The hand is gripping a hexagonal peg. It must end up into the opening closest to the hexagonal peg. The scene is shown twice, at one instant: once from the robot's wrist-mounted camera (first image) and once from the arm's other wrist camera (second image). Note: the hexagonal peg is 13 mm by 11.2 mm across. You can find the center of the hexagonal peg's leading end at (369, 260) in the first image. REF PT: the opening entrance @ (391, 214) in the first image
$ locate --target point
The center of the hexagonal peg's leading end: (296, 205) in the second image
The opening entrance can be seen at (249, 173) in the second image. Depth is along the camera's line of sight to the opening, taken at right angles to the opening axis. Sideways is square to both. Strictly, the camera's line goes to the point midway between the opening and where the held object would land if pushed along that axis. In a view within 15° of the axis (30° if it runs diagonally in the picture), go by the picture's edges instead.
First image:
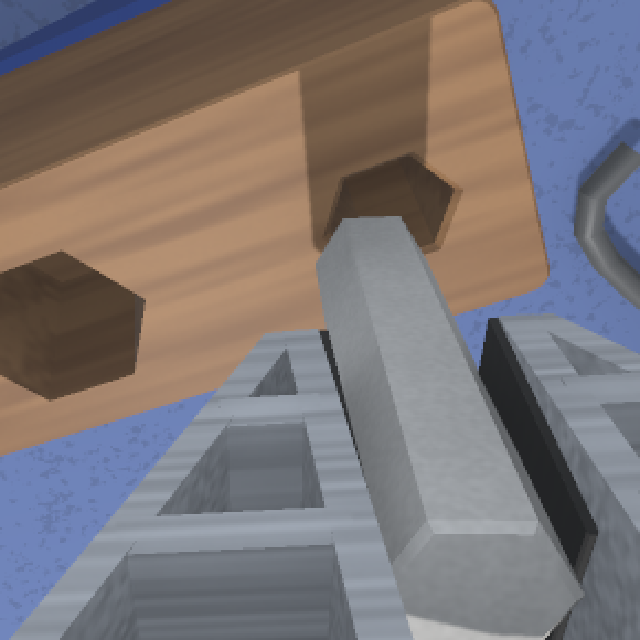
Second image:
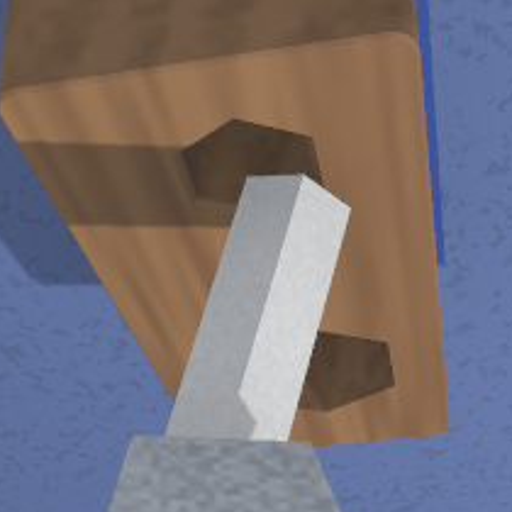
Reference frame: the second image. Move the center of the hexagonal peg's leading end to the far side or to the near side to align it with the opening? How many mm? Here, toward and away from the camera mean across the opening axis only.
3 mm to the near side
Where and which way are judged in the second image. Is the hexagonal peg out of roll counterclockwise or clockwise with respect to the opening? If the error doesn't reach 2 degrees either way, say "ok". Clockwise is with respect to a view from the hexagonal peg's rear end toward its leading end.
Clockwise
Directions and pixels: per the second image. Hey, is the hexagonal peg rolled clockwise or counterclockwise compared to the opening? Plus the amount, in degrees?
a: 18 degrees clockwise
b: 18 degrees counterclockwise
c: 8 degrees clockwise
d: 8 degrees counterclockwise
a
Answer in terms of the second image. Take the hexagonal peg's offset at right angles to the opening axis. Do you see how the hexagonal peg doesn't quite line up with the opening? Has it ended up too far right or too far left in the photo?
It's ended up too far right.
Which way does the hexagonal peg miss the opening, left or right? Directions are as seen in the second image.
right
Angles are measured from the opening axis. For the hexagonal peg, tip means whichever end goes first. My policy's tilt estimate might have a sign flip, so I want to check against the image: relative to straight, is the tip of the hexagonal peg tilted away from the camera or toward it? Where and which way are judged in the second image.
The tip is tilted toward the camera.
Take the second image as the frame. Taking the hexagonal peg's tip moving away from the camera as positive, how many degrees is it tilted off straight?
-3°
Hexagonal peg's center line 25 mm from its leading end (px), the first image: (398, 351)
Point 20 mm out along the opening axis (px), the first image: (433, 320)
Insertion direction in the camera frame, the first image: [0.02, -0.63, 0.77]
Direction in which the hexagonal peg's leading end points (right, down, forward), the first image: [0.13, -0.42, 0.90]
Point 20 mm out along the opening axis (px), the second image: (251, 339)
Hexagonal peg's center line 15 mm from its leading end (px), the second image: (260, 326)
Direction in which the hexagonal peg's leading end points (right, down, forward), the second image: [0.24, -0.91, 0.35]
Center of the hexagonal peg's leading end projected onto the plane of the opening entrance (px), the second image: (295, 192)
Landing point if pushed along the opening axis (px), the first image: (367, 252)
